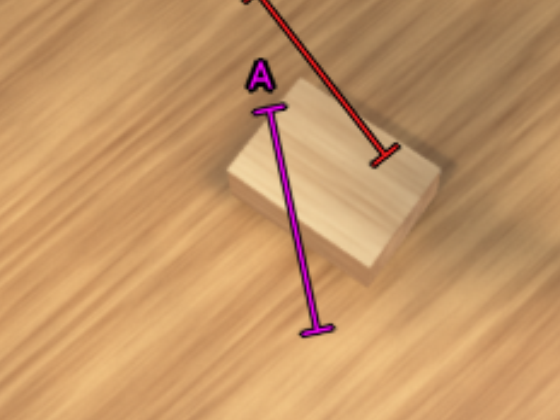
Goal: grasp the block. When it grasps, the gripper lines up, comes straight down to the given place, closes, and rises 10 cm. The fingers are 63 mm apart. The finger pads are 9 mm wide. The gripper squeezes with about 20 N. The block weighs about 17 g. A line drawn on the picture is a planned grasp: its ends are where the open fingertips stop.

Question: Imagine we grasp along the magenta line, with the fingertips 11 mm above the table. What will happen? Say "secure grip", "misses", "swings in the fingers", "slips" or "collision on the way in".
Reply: slips
